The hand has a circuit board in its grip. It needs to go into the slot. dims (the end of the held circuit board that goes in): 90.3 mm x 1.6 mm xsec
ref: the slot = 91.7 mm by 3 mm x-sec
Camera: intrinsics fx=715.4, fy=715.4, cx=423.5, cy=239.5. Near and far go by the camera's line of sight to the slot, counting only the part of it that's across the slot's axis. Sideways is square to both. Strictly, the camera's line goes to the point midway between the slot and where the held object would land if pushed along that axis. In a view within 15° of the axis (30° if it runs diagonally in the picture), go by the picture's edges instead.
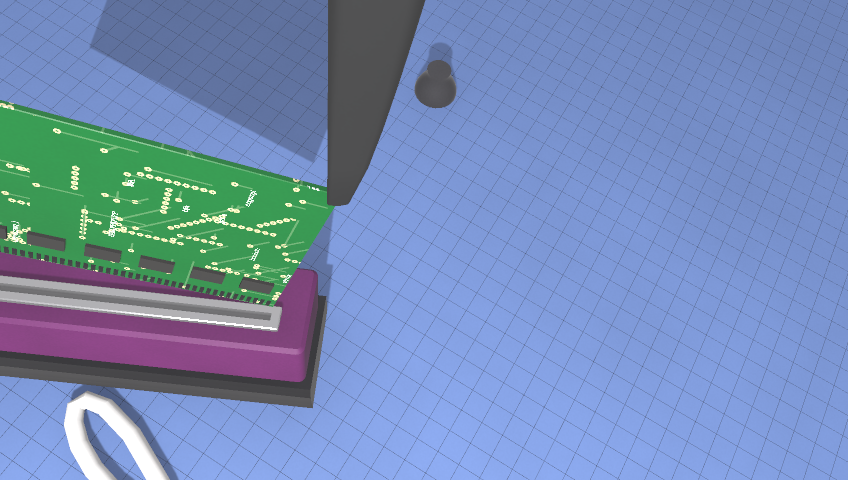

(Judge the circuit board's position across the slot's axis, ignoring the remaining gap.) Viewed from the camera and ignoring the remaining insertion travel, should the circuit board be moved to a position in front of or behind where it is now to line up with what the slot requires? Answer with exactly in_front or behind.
behind
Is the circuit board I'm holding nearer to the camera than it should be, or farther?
It's nearer than it should be.
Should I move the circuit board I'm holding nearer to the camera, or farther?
I should move it farther.
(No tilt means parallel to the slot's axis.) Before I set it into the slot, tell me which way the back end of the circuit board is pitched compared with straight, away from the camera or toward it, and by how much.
Toward the camera by 13.0°
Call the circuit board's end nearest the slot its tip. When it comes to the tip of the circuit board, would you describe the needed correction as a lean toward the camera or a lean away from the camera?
Toward
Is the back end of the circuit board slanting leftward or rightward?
It slants rightward.
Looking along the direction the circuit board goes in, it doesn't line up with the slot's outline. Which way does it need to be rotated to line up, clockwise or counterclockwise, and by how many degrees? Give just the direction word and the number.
clockwise 4.0
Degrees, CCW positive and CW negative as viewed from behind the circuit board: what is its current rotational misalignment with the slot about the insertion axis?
4.0°
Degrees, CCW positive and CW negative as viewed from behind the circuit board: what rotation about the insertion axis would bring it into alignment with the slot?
-4.0°
